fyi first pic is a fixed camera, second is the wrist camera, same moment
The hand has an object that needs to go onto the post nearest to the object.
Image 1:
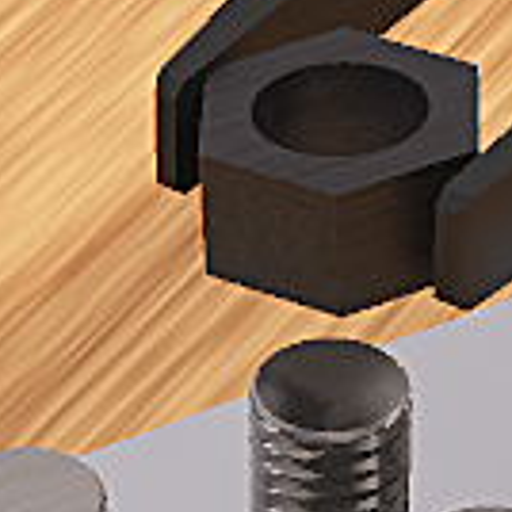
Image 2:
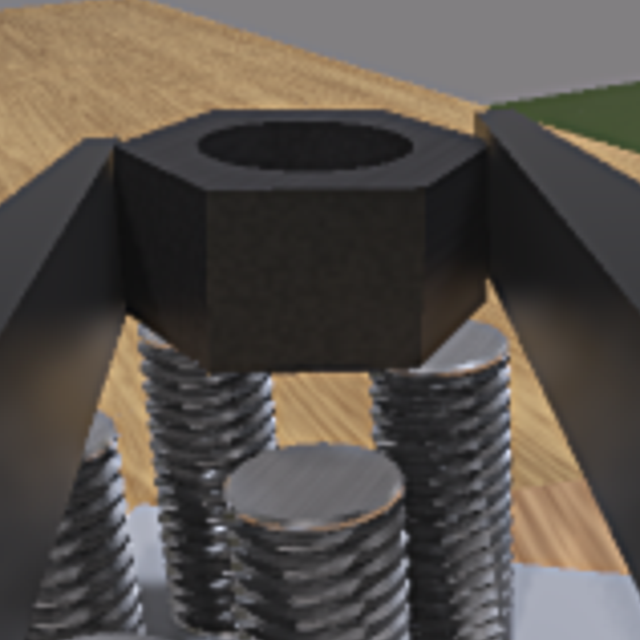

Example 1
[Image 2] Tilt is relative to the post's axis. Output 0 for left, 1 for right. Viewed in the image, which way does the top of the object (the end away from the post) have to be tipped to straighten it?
0
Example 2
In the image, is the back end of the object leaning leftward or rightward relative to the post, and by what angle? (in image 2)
Rightward, 4°
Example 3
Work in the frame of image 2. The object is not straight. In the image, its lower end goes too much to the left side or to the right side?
left
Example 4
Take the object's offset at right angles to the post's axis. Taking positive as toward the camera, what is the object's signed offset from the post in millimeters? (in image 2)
+3.5 mm
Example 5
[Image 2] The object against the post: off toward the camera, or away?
toward the camera
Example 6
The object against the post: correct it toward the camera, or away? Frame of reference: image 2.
away
